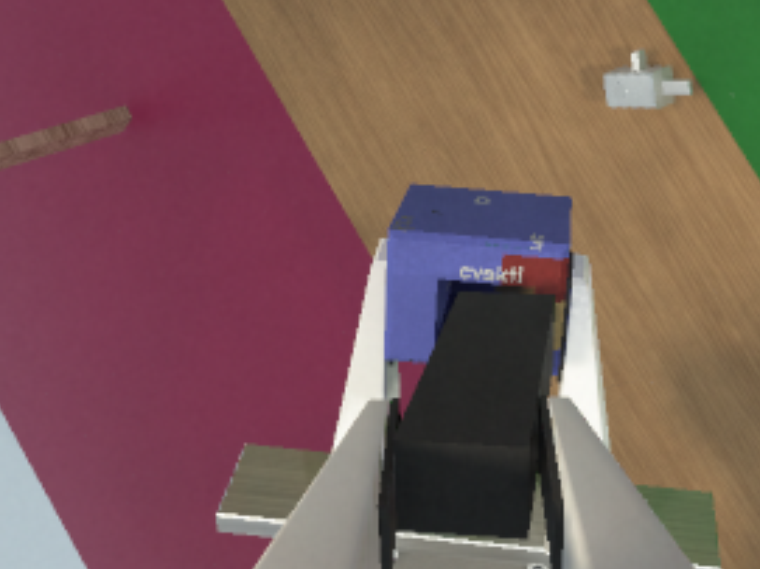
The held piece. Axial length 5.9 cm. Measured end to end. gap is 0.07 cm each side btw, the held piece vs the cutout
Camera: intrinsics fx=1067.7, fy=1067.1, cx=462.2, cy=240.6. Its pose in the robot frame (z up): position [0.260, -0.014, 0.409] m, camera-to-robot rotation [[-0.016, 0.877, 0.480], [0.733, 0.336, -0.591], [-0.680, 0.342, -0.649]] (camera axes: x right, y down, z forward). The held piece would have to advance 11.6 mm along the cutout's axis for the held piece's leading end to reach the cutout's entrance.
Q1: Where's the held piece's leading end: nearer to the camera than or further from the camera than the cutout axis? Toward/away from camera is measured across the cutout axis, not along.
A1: Nearer

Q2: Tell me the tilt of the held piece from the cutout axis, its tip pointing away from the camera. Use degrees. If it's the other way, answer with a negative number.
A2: 4

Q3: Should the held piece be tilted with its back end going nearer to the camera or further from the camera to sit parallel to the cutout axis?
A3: Further

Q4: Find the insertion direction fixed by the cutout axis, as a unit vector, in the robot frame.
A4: [0.14, -0.59, -0.79]

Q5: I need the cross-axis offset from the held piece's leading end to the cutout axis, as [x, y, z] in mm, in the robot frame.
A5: [3.7, -3.6, 3.4]

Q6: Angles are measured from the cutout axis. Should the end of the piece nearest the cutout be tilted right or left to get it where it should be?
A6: left

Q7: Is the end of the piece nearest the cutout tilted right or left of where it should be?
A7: right

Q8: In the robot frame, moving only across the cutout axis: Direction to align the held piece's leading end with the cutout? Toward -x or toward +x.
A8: +x

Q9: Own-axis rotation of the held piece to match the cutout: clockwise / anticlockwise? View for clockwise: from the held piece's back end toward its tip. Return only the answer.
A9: Clockwise

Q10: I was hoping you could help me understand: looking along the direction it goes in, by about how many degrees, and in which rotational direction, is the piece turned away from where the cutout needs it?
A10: 4° counterclockwise

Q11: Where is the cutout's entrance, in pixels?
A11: (483, 317)

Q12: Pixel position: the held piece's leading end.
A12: (506, 326)

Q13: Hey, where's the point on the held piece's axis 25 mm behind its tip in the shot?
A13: (490, 382)

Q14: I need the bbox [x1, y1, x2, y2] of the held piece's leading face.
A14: [459, 291, 555, 362]

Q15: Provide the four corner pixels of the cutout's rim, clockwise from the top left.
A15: (437, 278), (535, 287), (529, 355), (434, 345)

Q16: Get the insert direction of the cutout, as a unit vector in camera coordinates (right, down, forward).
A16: [0.10, -0.34, 0.93]

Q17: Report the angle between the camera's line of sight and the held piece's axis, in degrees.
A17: 21

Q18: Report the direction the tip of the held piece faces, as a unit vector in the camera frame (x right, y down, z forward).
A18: [0.14, -0.27, 0.95]

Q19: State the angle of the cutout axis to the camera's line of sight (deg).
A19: 25

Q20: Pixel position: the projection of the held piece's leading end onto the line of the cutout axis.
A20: (478, 343)

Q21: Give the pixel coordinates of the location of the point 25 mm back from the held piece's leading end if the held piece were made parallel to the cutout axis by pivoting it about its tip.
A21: (495, 394)

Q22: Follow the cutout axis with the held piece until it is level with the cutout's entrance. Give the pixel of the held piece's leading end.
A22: (510, 300)
